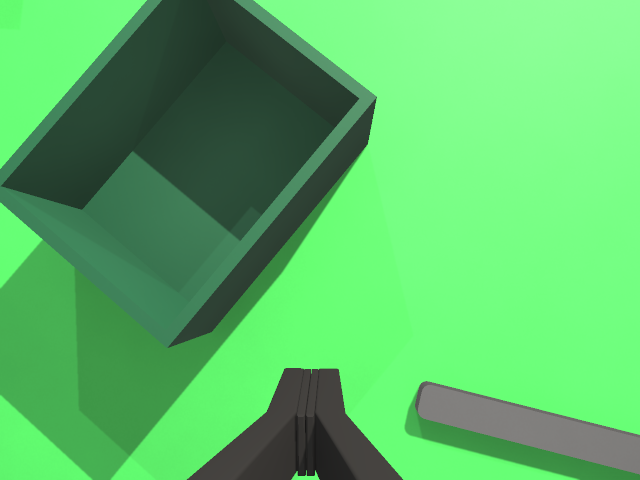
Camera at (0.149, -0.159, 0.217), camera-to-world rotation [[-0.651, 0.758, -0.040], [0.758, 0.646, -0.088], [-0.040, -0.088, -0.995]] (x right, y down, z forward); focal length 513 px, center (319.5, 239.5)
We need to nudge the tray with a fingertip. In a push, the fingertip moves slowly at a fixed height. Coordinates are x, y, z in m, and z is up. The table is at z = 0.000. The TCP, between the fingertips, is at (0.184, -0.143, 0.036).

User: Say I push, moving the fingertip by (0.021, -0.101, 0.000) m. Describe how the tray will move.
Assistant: It slides, and turns clockwise by about 45° (seen from above).

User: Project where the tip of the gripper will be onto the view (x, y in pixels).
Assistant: (61, 249)

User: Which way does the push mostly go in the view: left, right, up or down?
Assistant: left

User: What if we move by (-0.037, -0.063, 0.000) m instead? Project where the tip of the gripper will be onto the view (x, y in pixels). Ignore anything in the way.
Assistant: (247, 196)

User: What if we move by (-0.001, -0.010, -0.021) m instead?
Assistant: (296, 364)

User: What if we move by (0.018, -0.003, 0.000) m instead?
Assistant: (271, 429)

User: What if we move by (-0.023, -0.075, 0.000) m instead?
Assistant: (195, 205)

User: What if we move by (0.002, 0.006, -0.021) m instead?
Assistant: (323, 397)
